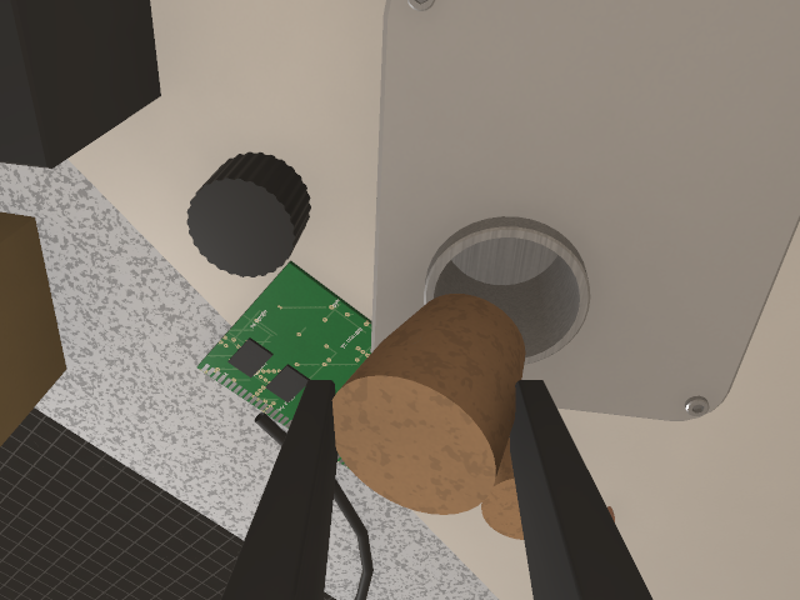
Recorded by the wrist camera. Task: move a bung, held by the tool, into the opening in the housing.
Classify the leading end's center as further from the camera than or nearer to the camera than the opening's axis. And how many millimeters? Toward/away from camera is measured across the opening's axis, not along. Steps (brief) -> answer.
Leading end at (468, 343), opening at (505, 302)
Gap along the axis ≈ 4.0 mm
Pushed straight in, it lands at (468, 330)
Its miss has a component of 28.6 px further from the camera
Scale that way ≈ 4.73 px/mm
Offset = 28.6 / 4.73 = 6.0 mm
=> 6.0 mm further
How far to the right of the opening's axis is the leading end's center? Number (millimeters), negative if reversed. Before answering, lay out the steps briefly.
Leading end at (468, 343), opening at (505, 302)
Gap along the axis ≈ 4.0 mm
Pushed straight in, it lands at (468, 330)
Its miss has a component of 37.0 px to the left
Scale that way ≈ 5.71 px/mm
Offset = 37.0 / 5.71 = 6.5 mm
=> -6.5
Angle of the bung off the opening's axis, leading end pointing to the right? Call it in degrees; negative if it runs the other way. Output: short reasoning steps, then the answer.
Leading end at (468, 343)
20 mm back along its center line: (425, 418)
If it were straight, that would be at (464, 422)
The difference has a component of 39.3 px to the left
At about 6.65 px/mm, that's 39.3 / 6.65 = 5.9 mm
Its back end leans asin(5.9 / 20) = 17° that way, so its leading end points to the right
=> 17
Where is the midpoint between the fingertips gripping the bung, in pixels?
(424, 411)
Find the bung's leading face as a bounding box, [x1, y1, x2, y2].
[414, 293, 525, 390]
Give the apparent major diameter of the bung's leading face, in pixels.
117
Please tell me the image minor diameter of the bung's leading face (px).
88
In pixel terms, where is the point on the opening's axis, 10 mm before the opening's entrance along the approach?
(507, 335)
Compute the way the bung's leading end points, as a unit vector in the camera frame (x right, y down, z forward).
[0.39, -0.51, 0.76]
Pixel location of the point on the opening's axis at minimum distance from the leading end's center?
(506, 315)
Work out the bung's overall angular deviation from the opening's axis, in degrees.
17
